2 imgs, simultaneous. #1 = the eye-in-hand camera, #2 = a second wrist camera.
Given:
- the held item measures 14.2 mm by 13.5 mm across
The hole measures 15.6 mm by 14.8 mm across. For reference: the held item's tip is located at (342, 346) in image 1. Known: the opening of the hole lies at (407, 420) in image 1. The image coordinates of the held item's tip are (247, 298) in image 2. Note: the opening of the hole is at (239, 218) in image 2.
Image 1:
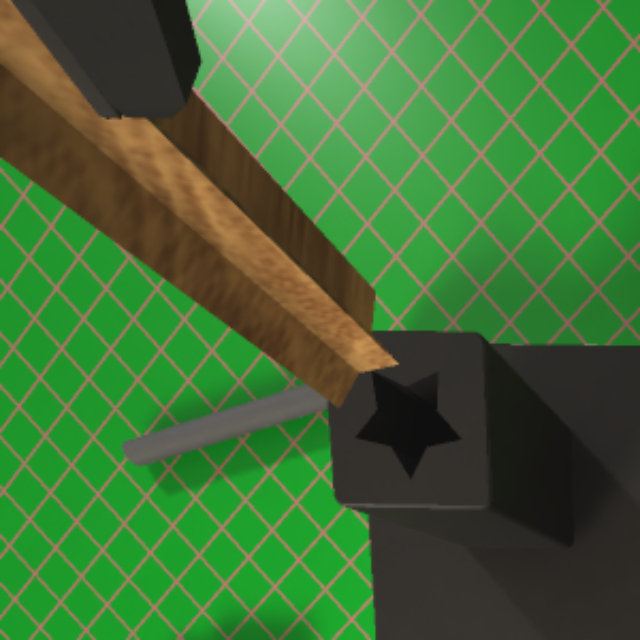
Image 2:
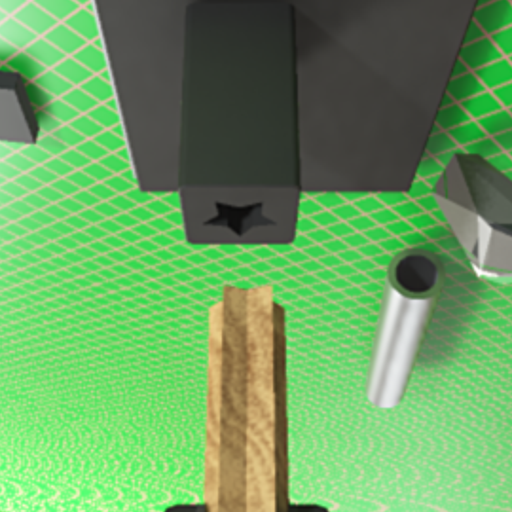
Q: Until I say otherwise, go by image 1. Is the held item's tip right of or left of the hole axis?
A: right
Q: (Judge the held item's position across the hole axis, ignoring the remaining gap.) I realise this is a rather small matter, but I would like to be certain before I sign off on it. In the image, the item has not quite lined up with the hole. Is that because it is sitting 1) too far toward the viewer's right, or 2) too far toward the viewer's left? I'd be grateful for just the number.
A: 1
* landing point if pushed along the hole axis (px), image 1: (417, 398)
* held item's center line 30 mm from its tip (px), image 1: (119, 148)
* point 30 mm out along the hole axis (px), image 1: (267, 333)
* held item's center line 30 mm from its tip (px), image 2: (246, 455)
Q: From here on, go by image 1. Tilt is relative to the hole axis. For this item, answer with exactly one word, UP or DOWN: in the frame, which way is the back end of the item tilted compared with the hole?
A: UP
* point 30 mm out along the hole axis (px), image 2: (239, 361)
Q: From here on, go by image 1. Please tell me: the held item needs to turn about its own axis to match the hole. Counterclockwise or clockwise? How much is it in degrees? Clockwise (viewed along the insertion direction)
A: 0°
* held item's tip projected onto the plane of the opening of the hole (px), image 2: (247, 210)
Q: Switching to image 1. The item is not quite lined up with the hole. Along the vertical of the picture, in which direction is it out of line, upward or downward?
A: Upward
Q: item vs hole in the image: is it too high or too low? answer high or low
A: high
